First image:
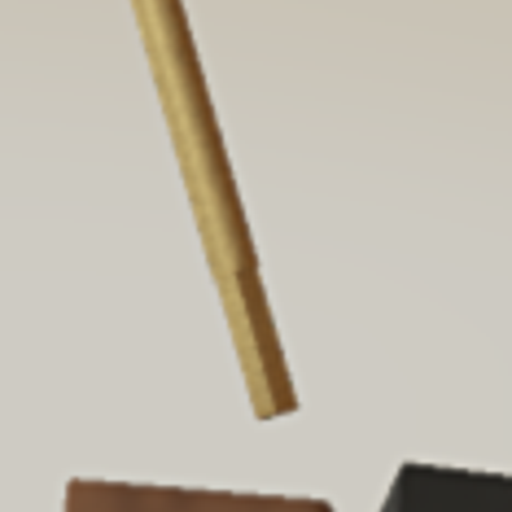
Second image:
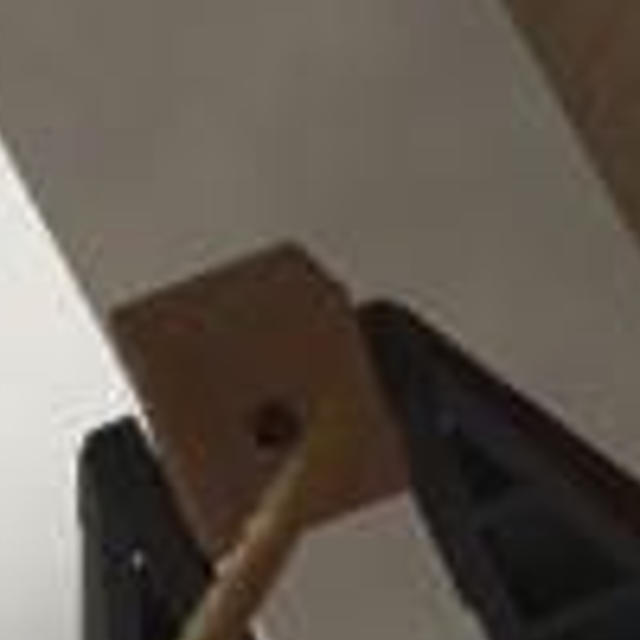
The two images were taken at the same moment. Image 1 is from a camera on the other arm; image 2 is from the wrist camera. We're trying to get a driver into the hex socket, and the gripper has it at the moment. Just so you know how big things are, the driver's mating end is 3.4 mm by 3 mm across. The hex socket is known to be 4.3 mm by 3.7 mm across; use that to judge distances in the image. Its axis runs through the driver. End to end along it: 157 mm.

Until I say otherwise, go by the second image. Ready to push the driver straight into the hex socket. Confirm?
Not yet. Swing the driver's tail end 19.1 degrees to the right and 8.8 degrees toward the top of the picture, pivoting on its tip. Roll it 2.4 degrees anticlockwise, as seen from its tail end. Shift the driver 0.41 cm to the left and 0.17 cm toward the bottom of the picture. Then slide it straight in.
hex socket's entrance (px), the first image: (206, 490)
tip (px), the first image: (278, 416)
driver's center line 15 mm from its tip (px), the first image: (215, 202)
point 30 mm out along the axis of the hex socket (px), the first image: (243, 48)
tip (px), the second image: (342, 416)
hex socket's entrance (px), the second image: (276, 424)
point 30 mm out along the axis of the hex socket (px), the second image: (339, 506)
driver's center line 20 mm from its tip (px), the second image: (289, 507)
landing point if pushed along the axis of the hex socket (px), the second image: (331, 403)
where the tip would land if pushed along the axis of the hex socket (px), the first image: (272, 496)
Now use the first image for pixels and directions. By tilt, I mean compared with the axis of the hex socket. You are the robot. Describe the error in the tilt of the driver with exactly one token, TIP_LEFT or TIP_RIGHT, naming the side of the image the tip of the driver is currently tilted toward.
TIP_RIGHT
